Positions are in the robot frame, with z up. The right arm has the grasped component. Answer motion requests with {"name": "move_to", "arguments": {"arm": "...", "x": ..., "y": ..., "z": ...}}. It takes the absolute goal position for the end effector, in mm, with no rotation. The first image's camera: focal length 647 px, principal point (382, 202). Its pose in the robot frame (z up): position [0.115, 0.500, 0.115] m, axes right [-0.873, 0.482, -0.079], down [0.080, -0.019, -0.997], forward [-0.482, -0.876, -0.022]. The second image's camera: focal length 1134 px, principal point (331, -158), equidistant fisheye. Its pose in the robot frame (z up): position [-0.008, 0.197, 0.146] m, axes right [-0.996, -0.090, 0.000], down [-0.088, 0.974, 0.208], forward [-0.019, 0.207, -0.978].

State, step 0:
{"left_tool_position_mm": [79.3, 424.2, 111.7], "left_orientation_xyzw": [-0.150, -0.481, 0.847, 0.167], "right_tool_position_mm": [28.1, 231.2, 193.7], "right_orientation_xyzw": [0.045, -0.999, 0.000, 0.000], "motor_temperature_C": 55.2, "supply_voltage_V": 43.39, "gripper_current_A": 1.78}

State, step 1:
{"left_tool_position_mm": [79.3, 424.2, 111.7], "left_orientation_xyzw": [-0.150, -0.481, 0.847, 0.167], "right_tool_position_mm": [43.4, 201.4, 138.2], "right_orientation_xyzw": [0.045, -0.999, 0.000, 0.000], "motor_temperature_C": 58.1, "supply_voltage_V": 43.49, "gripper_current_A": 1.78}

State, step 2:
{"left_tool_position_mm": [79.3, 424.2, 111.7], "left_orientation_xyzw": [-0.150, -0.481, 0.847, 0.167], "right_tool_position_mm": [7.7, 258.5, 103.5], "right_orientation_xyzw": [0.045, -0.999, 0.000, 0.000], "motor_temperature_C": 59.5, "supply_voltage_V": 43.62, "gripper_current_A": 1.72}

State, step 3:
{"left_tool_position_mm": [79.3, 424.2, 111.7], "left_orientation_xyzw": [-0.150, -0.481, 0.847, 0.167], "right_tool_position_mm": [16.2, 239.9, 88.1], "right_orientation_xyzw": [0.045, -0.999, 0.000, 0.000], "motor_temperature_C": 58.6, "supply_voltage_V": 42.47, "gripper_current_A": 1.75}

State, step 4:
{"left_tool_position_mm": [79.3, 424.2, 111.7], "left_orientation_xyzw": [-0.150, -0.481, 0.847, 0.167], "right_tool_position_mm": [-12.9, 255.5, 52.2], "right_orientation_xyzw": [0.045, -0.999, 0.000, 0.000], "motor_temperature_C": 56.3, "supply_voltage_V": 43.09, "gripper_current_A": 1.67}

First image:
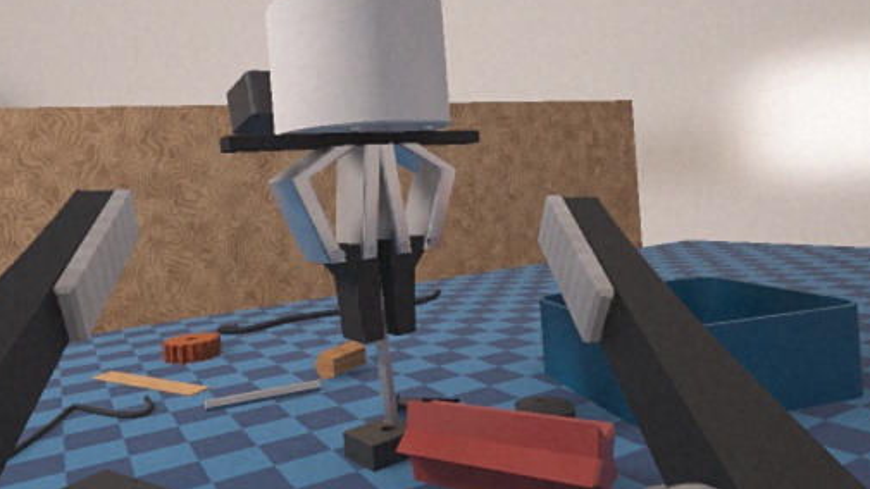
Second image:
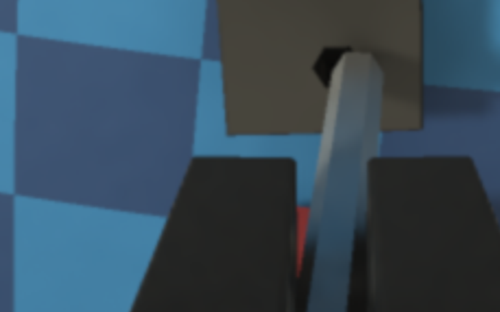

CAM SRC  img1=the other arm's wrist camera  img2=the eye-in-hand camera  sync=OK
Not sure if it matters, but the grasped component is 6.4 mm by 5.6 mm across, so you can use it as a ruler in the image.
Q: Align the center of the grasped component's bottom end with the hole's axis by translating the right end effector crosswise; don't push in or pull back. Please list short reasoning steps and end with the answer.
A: Now at [-12.9, 255.5, 52.2]
Move by [2.6, 0.4, 0.0]
x: -12.9 + 2.6 = -10.3
y: 255.5 + 0.4 = 255.9
z: 52.2 + 0.0 = 52.2
=> {"name": "move_to", "arguments": {"arm": "right", "x": -10.3, "y": 255.9, "z": 52.2}}

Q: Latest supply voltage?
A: 43.09 V

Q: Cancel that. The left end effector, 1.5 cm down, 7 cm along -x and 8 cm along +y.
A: {"name": "move_to", "arguments": {"arm": "left", "x": 9.3, "y": 504.2, "z": 96.7}}
